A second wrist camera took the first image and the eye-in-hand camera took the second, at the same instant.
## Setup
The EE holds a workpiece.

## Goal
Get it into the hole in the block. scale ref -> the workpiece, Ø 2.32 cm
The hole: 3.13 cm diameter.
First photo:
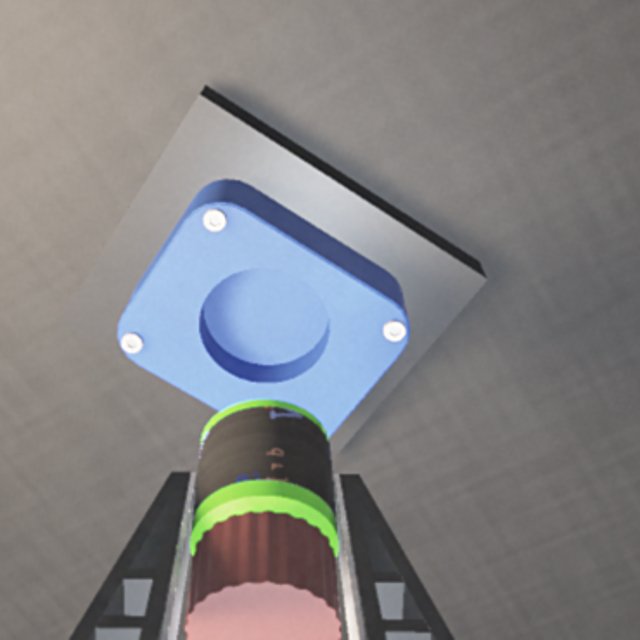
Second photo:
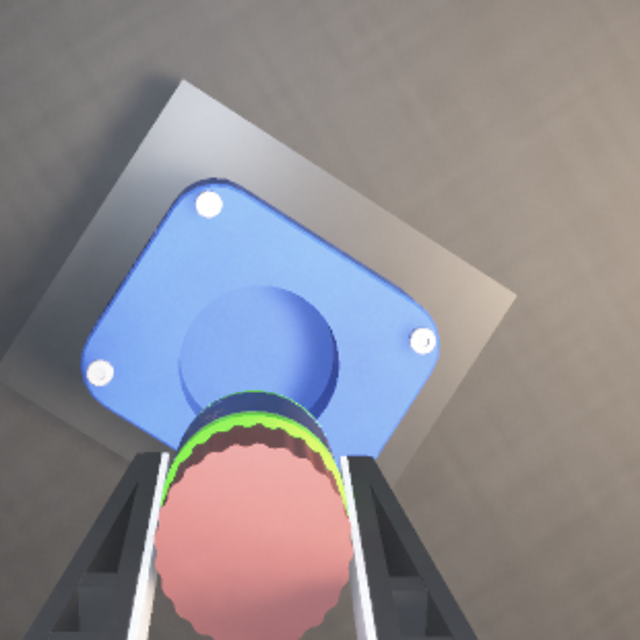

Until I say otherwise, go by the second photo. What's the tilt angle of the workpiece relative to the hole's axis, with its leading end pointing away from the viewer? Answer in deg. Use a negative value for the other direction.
8.2
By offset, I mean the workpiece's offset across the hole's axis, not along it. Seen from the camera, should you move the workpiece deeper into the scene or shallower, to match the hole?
Shallower
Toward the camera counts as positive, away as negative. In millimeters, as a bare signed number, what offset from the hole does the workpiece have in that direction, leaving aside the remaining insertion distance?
-2
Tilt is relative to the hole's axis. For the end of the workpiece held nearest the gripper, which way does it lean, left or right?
left
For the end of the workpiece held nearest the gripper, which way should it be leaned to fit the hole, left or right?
right
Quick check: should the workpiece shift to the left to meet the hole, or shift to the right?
It should shift to the right.
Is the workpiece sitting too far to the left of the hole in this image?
Yes
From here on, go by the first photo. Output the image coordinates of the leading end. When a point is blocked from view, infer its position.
x=265, y=439
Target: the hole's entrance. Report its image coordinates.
x=264, y=327
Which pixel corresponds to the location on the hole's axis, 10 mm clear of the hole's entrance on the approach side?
x=261, y=349
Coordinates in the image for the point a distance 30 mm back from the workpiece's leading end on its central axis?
x=263, y=587
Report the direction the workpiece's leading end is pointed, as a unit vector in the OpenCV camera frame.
[0.01, -0.50, 0.87]
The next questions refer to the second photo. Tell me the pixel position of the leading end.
x=254, y=468
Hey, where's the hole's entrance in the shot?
x=259, y=365
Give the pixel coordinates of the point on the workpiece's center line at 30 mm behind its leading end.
x=253, y=527
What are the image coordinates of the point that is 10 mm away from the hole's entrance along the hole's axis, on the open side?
x=262, y=379
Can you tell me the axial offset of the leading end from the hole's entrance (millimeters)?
46 mm
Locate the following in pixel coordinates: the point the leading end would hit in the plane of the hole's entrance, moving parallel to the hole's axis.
x=242, y=381
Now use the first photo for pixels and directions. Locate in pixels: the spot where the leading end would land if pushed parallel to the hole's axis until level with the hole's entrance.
x=277, y=316
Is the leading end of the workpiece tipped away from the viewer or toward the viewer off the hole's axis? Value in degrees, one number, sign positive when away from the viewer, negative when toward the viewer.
-7.5
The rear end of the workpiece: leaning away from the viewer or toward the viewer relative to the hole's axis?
away
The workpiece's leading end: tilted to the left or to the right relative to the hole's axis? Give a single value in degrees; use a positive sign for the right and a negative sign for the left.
-3.7
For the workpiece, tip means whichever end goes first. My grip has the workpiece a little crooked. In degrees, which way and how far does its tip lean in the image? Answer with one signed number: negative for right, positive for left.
3.7°
